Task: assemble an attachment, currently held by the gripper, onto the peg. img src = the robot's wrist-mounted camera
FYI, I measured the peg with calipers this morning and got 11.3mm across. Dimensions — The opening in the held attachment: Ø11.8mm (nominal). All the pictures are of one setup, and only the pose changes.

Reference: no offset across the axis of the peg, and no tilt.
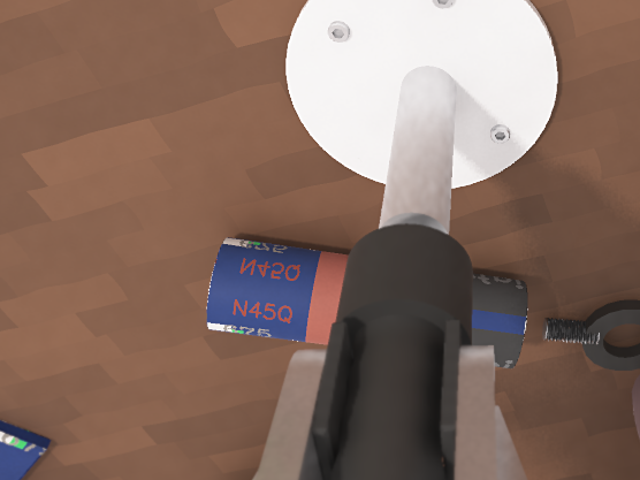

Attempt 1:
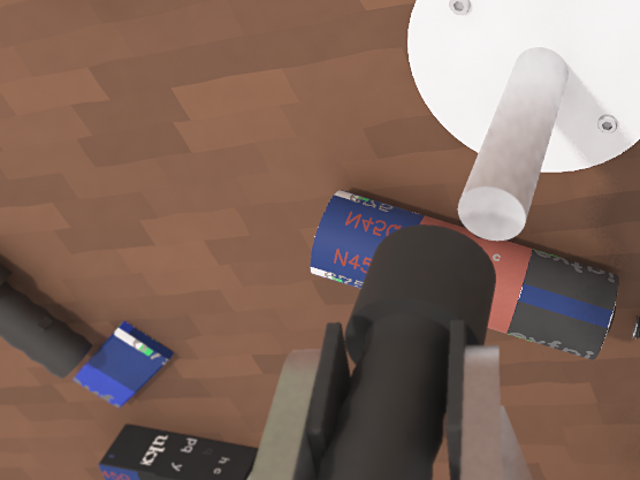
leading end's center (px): (434, 272)
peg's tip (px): (491, 214)
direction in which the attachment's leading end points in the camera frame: [0.11, -0.58, 0.81]

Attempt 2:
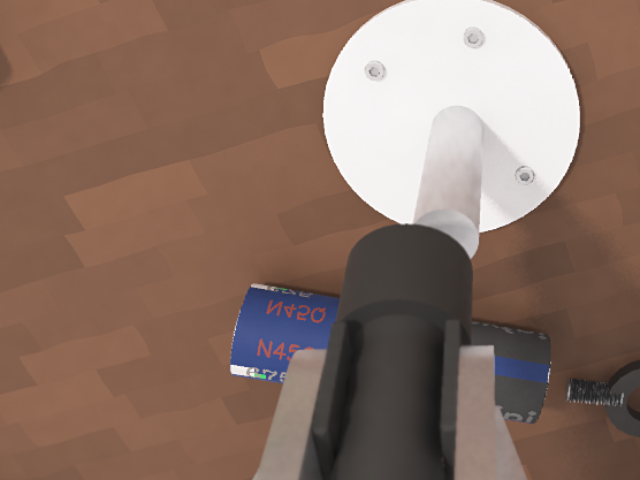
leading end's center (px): (410, 270)
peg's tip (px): (444, 239)
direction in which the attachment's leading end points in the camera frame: [-0.03, -0.60, 0.80]

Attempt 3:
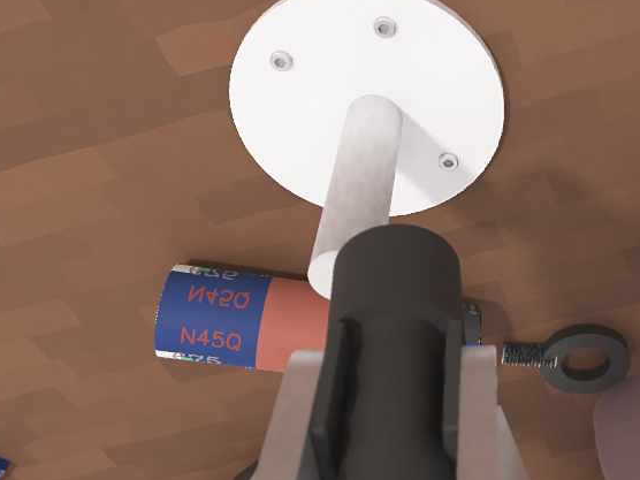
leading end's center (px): (397, 270)
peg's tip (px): (344, 277)
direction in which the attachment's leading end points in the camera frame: [-0.11, -0.60, 0.79]

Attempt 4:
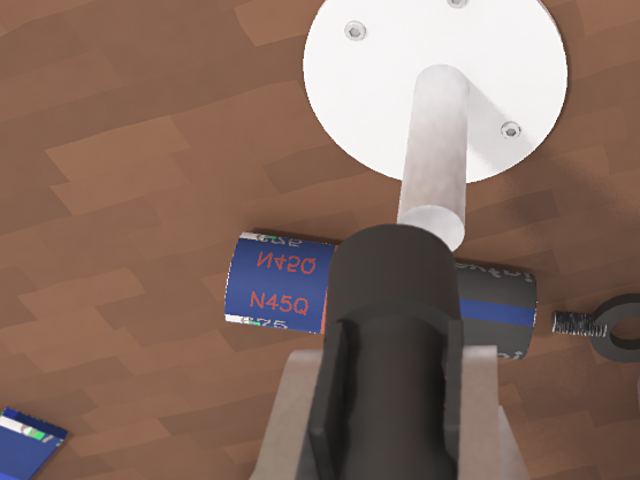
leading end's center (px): (392, 270)
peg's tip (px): (430, 231)
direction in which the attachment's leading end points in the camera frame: [-0.13, -0.61, 0.78]

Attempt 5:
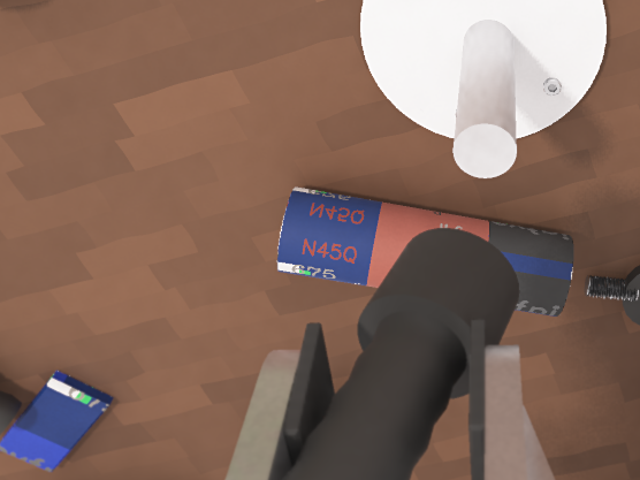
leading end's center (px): (460, 278)
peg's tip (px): (484, 151)
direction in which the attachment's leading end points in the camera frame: [0.28, -0.53, 0.80]

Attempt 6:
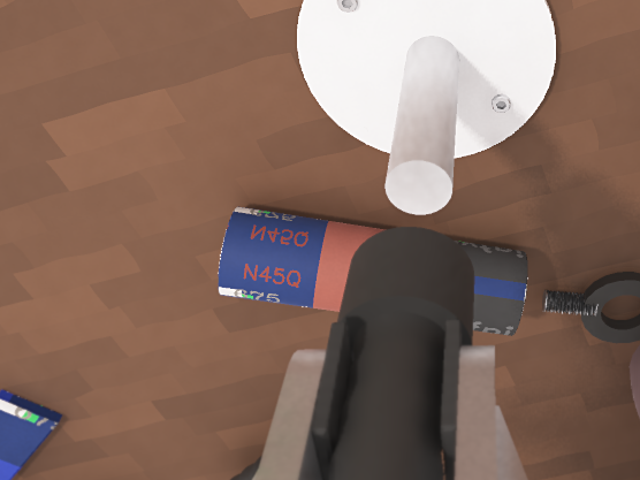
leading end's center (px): (412, 275)
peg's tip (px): (418, 188)
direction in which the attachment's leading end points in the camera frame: [-0.02, -0.55, 0.84]

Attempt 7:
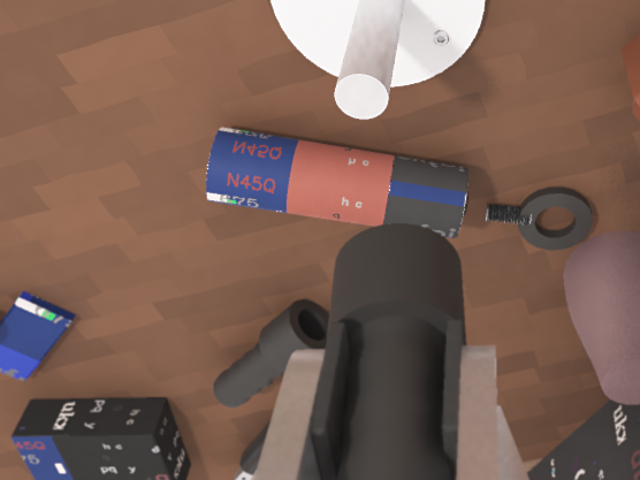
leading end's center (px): (398, 269)
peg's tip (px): (361, 96)
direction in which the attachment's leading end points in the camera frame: [-0.10, -0.61, 0.78]
